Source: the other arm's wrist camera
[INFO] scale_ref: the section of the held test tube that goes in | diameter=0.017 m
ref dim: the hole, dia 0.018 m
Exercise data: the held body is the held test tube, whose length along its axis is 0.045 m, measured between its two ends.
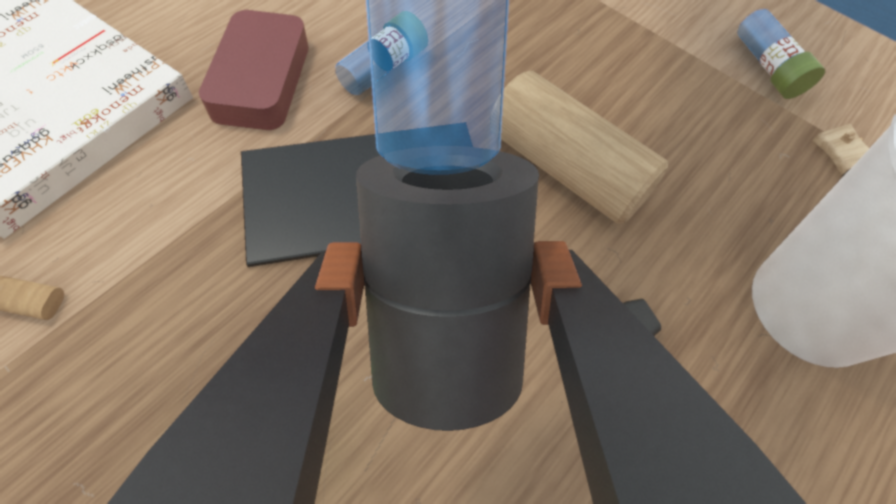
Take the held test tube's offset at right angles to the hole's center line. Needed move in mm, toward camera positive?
-29.6 mm
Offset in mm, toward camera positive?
29.6 mm
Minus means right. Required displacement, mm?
-1.4 mm
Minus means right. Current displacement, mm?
1.4 mm
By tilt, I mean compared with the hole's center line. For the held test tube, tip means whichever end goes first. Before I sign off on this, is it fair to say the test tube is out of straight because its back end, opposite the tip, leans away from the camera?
No
